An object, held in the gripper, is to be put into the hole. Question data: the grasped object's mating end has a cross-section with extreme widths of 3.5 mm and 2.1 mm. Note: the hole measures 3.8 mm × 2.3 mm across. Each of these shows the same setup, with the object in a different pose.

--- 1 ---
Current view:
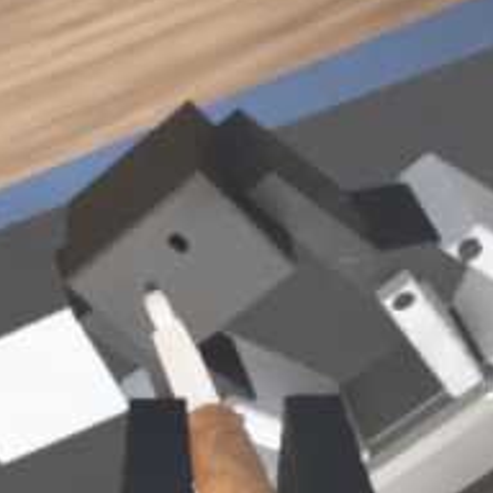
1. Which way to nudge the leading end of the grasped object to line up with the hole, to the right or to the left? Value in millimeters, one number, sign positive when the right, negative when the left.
4.0

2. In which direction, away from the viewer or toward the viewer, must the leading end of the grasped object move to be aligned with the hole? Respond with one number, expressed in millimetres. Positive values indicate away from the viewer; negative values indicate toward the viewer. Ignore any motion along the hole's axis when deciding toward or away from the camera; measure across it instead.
3.4

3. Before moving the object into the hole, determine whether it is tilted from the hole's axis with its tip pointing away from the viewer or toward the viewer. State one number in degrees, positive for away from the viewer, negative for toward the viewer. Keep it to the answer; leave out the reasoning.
8
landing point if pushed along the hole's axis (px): (150, 226)
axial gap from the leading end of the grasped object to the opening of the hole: 18.4 mm

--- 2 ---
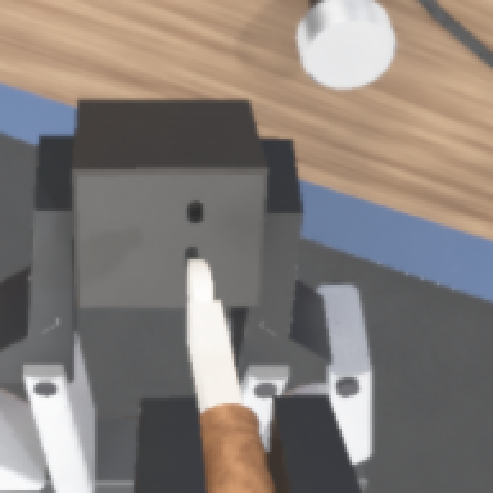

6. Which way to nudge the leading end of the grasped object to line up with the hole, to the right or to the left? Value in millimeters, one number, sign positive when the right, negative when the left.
1.3

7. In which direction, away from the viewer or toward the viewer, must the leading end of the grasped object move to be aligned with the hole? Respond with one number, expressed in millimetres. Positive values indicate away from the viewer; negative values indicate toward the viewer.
0.3
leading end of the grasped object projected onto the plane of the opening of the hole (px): (186, 212)
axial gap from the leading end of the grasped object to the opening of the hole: 13.2 mm

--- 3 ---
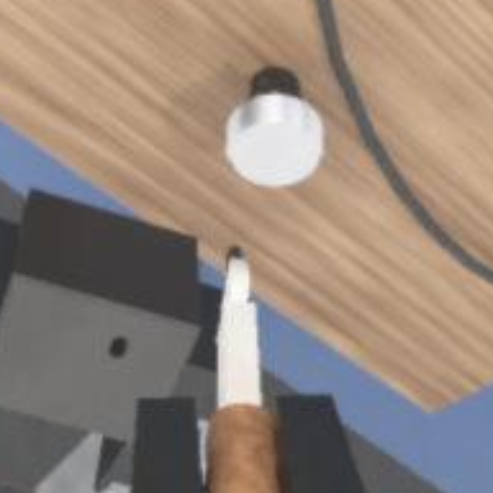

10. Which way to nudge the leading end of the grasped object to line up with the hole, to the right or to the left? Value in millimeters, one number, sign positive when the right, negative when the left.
-16.5

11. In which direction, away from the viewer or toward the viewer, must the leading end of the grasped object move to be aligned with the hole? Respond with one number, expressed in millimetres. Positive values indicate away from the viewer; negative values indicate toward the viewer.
16.3

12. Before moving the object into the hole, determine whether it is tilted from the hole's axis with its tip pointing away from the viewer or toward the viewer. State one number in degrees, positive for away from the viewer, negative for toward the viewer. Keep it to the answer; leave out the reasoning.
1
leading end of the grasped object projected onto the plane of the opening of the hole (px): (232, 248)
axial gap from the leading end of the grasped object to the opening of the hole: 2.0 mm

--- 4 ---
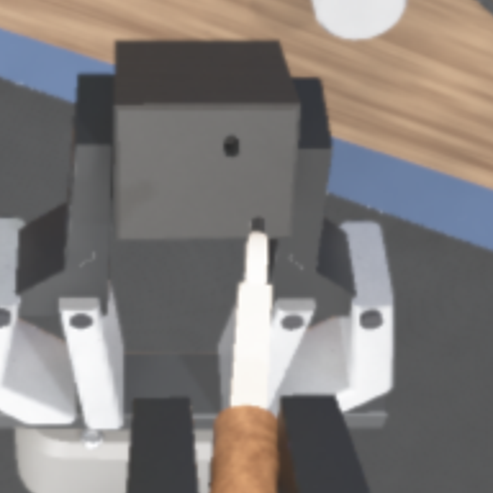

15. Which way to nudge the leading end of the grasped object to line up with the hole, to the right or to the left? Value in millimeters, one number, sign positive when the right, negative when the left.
-1.5

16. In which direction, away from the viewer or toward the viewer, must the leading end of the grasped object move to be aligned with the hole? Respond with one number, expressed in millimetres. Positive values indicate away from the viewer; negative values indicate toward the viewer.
0.1

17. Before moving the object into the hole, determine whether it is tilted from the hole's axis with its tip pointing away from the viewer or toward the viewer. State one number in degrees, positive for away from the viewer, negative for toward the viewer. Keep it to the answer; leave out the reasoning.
-3
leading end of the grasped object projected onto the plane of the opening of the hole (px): (241, 144)
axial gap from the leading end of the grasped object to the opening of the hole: 25.2 mm

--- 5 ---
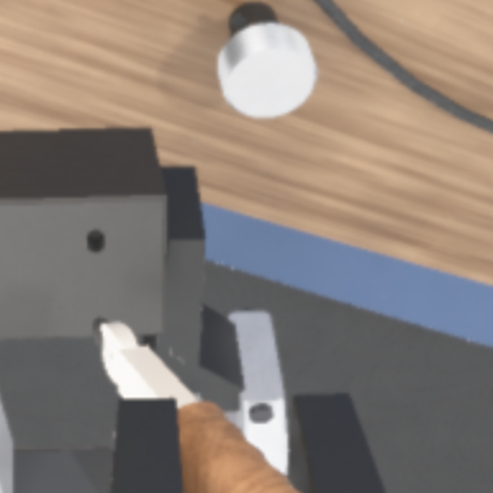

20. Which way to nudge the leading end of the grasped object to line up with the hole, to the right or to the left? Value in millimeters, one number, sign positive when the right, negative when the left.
0.6

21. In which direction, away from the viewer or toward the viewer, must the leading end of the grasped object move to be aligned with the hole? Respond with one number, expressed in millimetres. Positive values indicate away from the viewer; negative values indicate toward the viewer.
-6.6

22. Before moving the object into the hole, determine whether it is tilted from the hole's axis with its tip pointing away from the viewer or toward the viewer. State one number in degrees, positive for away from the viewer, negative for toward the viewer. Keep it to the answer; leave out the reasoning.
11
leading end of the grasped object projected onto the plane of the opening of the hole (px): (95, 281)
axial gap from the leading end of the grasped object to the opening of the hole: 13.7 mm

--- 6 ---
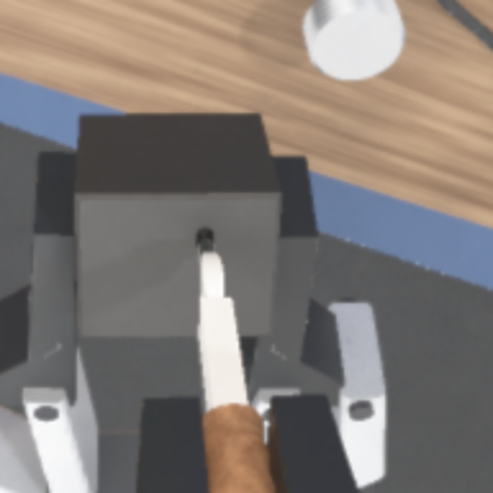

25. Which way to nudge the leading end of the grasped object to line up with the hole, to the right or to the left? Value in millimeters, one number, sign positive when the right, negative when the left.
0.0

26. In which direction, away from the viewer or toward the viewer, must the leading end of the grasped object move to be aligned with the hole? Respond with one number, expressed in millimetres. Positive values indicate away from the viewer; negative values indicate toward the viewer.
0.0

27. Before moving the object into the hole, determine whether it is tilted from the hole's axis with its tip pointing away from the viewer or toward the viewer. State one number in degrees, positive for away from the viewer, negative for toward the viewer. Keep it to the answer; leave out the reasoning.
0
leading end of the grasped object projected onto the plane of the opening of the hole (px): (204, 239)
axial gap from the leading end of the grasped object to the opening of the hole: 2.6 mm

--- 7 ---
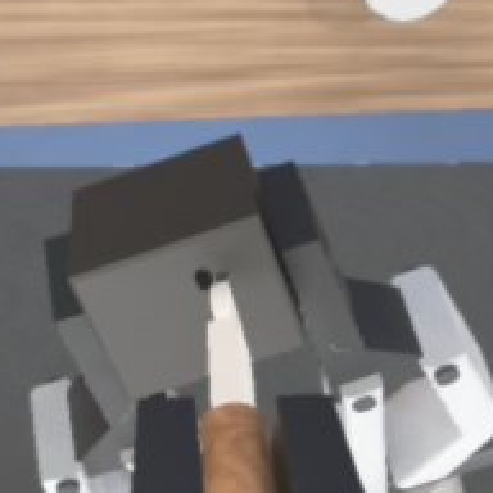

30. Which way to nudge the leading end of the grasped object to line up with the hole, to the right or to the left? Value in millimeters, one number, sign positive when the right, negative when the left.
-2.7

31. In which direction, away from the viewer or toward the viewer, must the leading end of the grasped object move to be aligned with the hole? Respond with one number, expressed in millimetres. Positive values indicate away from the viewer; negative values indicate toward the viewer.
1.0

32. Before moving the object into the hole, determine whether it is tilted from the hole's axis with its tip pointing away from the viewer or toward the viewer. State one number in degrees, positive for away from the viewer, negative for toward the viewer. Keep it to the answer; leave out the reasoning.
7
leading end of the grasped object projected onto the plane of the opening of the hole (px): (222, 271)
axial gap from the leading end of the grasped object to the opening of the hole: 2.7 mm

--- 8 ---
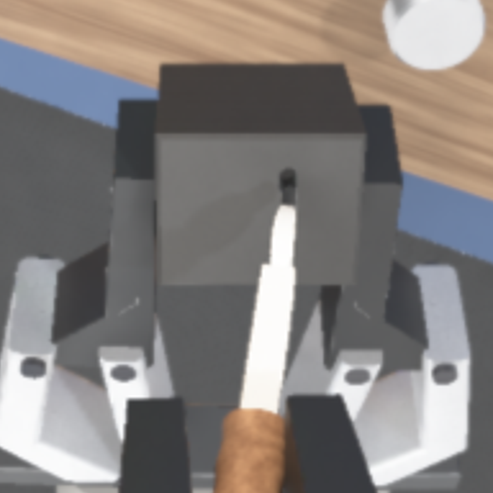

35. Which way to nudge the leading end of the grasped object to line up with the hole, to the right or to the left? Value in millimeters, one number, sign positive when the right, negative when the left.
0.0

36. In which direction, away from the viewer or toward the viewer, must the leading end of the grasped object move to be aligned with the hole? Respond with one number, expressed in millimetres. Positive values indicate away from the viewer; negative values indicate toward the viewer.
0.0

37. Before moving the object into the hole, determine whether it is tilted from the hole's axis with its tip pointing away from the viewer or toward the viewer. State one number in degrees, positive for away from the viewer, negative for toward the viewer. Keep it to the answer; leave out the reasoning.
-12
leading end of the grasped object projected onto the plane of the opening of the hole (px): (287, 181)
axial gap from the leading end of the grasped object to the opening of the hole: 4.2 mm
